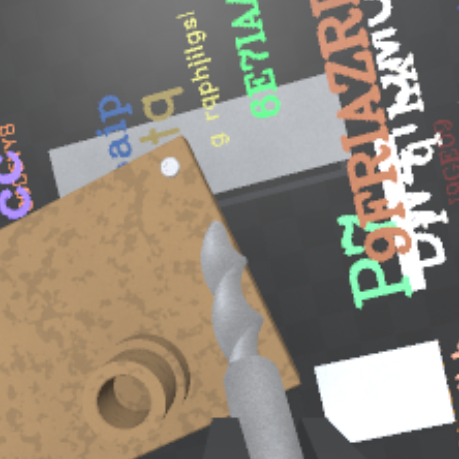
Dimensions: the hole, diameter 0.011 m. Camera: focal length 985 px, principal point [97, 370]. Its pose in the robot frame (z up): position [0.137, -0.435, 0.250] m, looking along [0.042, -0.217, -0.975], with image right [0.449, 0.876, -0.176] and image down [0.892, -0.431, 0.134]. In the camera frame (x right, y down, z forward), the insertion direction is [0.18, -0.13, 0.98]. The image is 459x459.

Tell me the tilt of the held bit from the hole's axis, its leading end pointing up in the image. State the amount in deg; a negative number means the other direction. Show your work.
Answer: Leading end at [218, 240]
50 mm back along its center line: [252, 383]
If it were straight, that would be at [199, 242]
The difference has a component of 143.6 px down in the image
At about 6.74 px/mm, that's 143.6 / 6.74 = 21.3 mm
Its back end leans asin(21.3 / 50) = 25° that way, so its leading end points up in the image
Final answer: 25

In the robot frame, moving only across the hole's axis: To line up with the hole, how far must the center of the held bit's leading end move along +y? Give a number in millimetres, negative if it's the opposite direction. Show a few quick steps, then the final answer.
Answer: Move right ≈ -18.8 mm, along [0.46, 0.89, 0.00]
Move down in the image ≈ 33.0 mm, along [0.89, -0.46, 0.00]
y: -18.8 × 0.89 + 33.0 × -0.46 = -31.9 mm
Final answer: -31.9

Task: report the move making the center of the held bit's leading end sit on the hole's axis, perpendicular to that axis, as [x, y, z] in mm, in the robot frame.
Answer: [20.7, -31.8, 0.0]

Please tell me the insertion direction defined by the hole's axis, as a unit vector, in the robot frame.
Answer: [0.00, 0.00, -1.00]

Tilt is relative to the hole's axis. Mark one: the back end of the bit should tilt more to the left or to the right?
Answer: left

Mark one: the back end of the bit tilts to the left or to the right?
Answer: right

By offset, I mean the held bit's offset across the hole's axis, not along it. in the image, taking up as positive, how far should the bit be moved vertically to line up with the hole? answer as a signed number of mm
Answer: -33.0 mm

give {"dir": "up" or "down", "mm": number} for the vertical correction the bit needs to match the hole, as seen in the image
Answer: {"dir": "down", "mm": 33.0}

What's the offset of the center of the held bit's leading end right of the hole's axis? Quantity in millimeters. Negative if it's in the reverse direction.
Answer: 18.8

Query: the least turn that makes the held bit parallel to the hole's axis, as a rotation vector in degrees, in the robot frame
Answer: [-3, -27, 0]

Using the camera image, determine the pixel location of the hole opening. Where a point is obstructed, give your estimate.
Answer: [123, 402]

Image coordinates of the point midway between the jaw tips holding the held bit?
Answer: [264, 446]

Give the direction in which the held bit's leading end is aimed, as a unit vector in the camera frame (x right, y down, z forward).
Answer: [0.00, -0.55, 0.84]

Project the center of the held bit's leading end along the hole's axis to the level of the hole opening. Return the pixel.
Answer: [219, 240]

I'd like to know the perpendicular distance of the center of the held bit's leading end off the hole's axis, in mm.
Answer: 38.0
